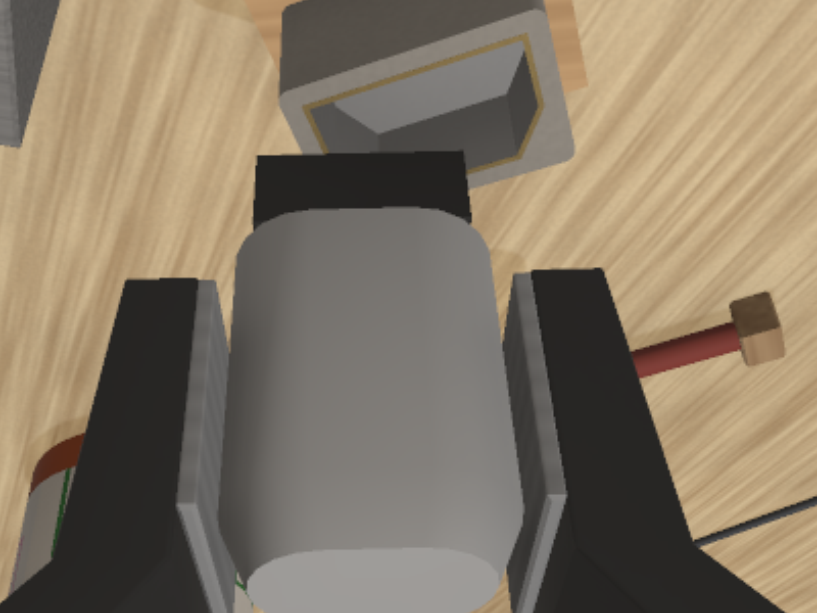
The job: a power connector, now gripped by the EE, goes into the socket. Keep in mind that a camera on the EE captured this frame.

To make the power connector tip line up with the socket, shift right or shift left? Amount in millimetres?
right, 7 mm
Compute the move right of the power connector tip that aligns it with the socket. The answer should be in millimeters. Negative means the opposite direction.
7
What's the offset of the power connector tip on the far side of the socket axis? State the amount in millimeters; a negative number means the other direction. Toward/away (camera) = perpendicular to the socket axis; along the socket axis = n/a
7
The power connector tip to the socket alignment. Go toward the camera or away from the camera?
toward
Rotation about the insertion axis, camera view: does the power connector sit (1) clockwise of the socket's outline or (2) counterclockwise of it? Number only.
1
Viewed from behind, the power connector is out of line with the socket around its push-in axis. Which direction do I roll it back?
Counterclockwise
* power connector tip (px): (360, 199)
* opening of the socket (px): (431, 128)
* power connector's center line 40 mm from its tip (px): (371, 531)
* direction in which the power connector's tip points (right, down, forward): [-0.02, -0.83, 0.56]
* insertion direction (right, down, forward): [-0.02, -0.83, 0.56]
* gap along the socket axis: 1 mm
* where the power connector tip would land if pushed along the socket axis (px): (360, 191)
